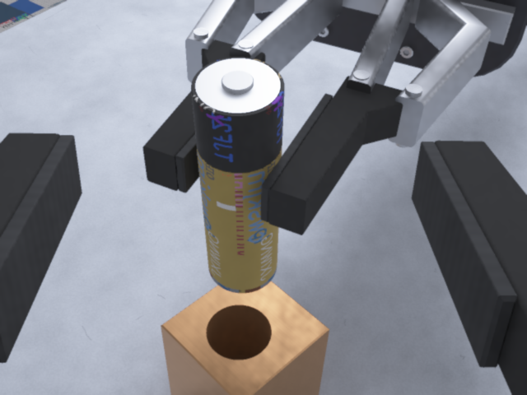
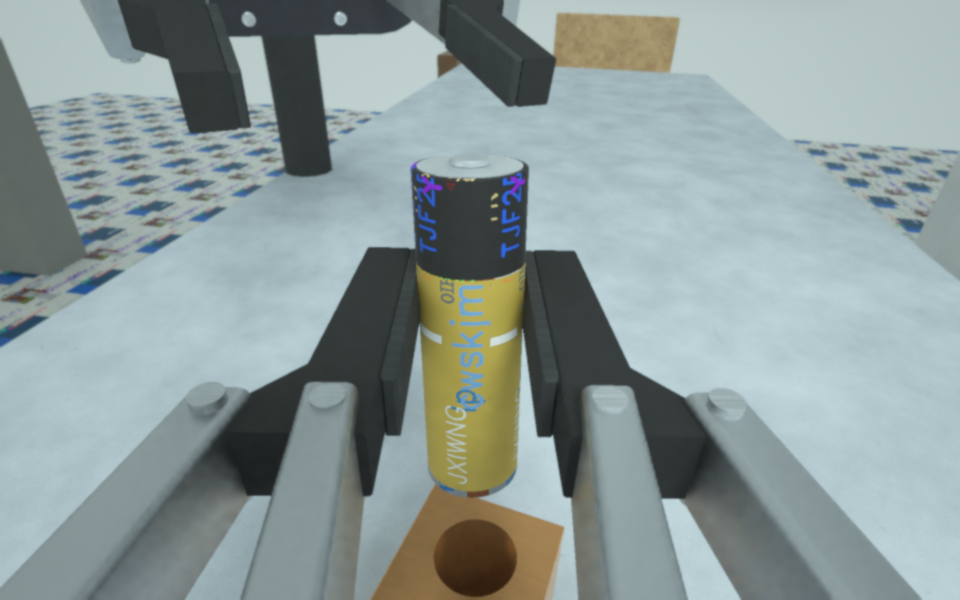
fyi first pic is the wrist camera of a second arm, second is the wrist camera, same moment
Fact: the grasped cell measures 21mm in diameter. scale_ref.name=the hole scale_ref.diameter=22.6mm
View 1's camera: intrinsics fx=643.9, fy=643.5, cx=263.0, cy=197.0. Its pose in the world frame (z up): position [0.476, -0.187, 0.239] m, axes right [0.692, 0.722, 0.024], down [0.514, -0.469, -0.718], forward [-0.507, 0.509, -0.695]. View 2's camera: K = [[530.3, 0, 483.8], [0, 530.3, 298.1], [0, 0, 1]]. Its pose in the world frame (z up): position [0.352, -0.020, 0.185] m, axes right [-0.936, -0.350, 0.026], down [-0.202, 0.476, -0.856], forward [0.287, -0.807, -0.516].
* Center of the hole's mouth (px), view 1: (238, 331)
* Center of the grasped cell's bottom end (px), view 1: (242, 264)
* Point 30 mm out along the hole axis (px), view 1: (238, 276)
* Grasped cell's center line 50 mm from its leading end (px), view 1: (239, 148)
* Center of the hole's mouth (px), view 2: (475, 555)
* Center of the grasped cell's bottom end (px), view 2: (472, 464)
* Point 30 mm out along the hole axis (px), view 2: (477, 480)
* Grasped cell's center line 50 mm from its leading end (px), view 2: (470, 268)
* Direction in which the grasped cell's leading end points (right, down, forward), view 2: [0.00, 0.90, 0.44]
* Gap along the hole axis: 0.0359 m
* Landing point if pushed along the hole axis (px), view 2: (470, 556)
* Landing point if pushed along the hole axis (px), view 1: (242, 332)

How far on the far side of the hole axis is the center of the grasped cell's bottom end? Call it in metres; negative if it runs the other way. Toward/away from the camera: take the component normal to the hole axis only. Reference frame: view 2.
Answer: -0.0003

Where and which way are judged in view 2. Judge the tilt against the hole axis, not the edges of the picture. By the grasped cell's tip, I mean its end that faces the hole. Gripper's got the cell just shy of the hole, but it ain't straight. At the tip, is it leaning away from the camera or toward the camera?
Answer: Toward

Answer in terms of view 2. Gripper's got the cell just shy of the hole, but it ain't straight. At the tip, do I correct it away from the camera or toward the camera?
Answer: Away

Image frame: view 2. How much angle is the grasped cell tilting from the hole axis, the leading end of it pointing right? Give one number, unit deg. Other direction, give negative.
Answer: 1

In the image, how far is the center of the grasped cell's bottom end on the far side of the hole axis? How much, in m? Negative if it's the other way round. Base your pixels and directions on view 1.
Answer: -0.0003
